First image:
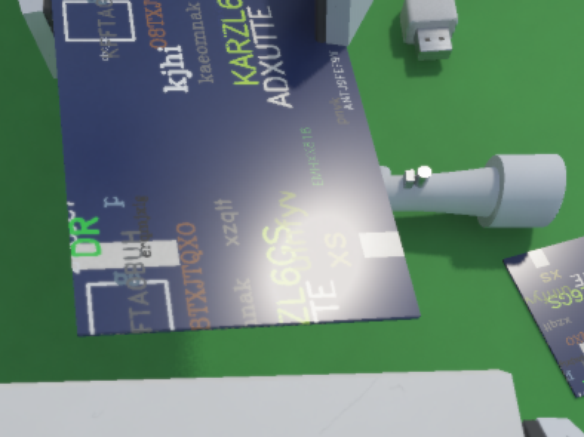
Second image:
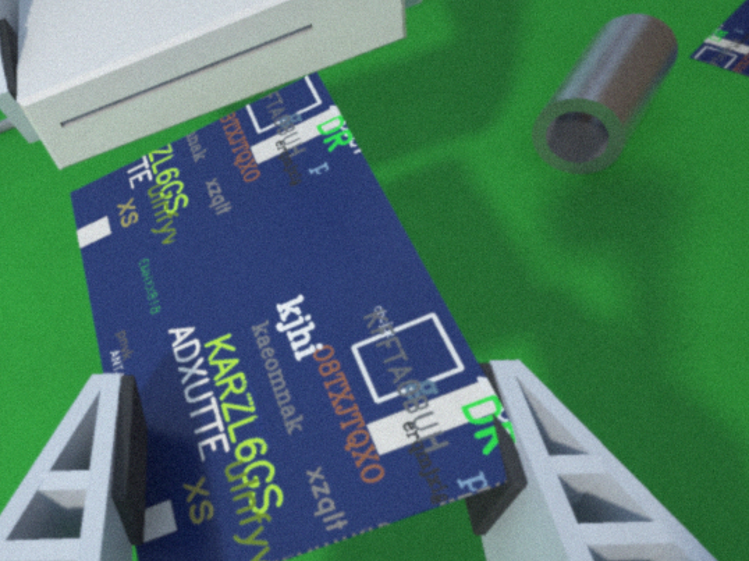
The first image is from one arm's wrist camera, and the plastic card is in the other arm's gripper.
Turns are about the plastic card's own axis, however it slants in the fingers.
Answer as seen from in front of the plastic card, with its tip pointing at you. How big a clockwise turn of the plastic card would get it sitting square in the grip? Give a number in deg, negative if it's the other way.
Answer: -18
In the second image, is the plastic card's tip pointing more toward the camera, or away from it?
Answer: Away
